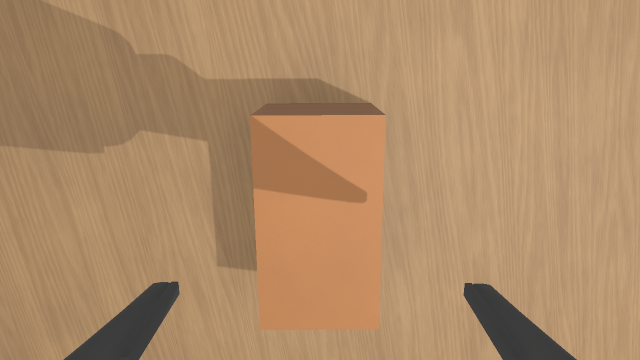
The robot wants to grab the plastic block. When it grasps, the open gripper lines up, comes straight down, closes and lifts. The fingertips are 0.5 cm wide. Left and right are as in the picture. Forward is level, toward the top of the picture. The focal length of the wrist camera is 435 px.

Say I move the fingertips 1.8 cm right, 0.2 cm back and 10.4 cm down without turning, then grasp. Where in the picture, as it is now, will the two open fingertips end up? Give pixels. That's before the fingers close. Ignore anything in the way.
(272, 196) and (436, 197)

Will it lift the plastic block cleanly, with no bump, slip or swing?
No
